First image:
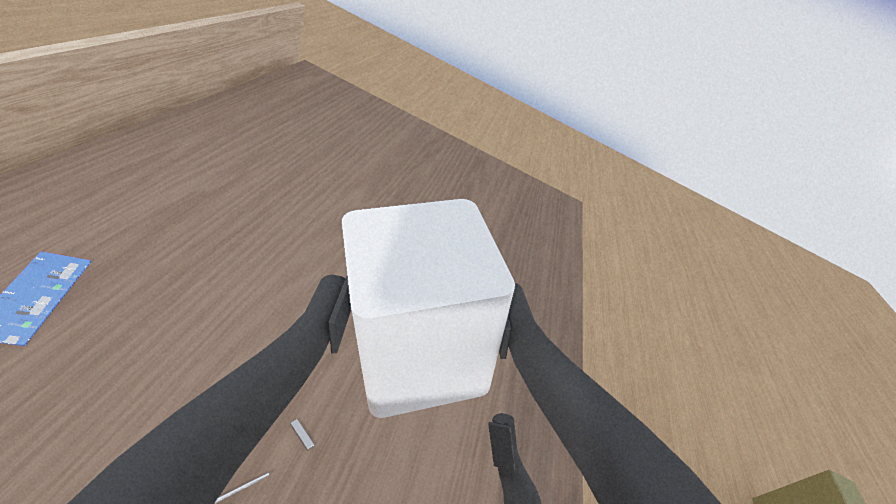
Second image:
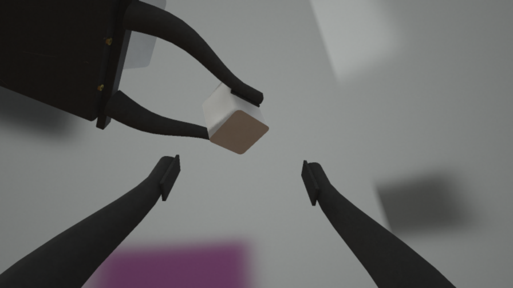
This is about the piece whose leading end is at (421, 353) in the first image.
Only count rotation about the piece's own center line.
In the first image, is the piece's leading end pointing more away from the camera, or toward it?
Away
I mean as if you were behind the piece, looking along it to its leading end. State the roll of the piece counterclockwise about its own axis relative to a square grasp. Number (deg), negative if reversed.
14
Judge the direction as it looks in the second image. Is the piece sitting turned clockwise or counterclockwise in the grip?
Clockwise
